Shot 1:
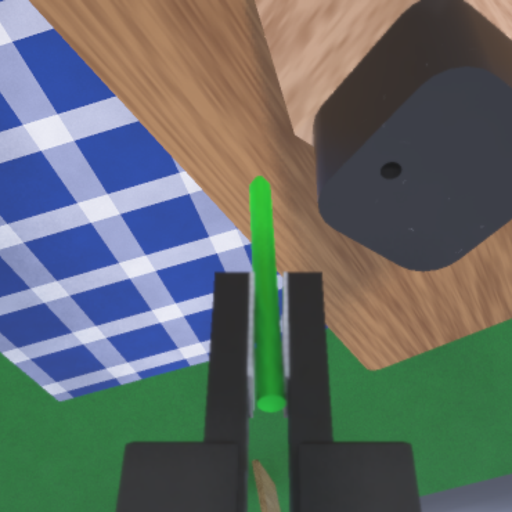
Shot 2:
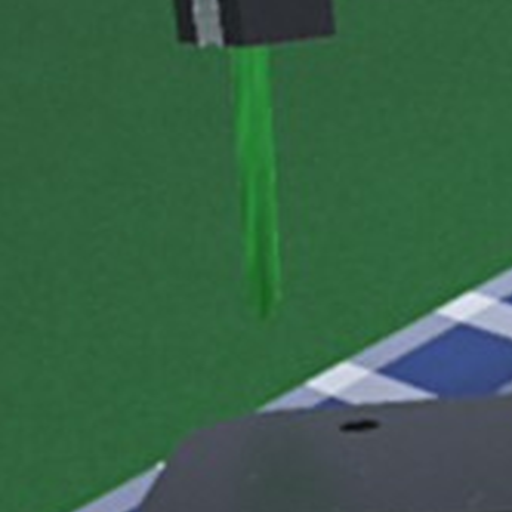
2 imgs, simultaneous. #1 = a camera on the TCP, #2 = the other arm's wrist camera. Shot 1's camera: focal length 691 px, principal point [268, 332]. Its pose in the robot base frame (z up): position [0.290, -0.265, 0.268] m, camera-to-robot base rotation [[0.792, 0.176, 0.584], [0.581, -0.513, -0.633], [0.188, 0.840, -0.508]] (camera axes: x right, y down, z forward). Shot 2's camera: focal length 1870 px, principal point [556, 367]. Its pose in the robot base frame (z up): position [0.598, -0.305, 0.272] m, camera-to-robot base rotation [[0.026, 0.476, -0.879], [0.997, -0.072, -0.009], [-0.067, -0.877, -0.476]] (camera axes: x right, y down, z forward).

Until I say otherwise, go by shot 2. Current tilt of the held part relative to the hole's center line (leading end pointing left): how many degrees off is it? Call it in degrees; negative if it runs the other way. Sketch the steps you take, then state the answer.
Leading end at [263, 316]
30 mm back along its center line: [251, 93]
If it were straight, that would be at [237, 93]
The difference has a component of 14.1 px right
At about 7.75 px/mm, that's 14.1 / 7.75 = 1.8 mm
Its rear end leans asin(1.8 / 30) = 3° that way, so its leading end points left
Final answer: 3
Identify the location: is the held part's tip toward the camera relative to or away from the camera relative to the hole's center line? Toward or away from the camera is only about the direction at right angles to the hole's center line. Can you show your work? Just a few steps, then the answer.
Shot 2: leading end at [263, 316], hole at [359, 426]
Shot 1: leading end at [259, 180], hole at [391, 170]
Let g be the gap along the axis, d the offset away from shot 2's camera, and s the offset to the right in shot 2
s ≈ -10.6 mm
In shot 2 it looks 16.0 mm out along the axis: 0.96 g + 0.28 d + 0.01 s = 16.0
In shot 1 it looks -28.6 mm across the axis (right is positive): -0.73 d + 0.68 s = -28.6
Solving: g = 8.2 mm, d = 29.3 mm
Final answer: Away
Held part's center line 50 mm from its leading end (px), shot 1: [268, 351]
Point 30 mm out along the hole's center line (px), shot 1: [407, 261]
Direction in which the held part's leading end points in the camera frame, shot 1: [-0.04, -0.75, 0.66]
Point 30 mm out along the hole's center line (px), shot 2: [334, 182]
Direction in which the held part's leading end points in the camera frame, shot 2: [0.01, 0.96, 0.27]
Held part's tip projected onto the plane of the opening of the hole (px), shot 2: [270, 375]
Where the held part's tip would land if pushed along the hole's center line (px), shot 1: [259, 157]
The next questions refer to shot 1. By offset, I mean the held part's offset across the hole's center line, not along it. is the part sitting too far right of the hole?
no
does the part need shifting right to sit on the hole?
yes
